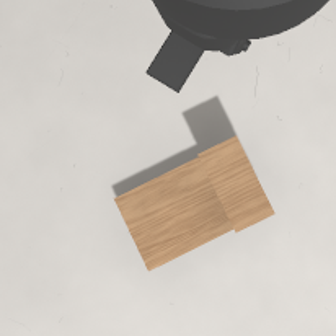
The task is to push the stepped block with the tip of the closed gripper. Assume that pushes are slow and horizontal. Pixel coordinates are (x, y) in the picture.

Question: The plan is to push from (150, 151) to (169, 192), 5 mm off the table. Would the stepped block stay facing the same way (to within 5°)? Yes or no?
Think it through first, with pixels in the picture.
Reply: In the picture, it goes mostly down.
The center of mass is at (211, 195).
The push's line passes left of the center of mass.
Pushing down, left of the center of mass, turns it counterclockwise.
Answer: No
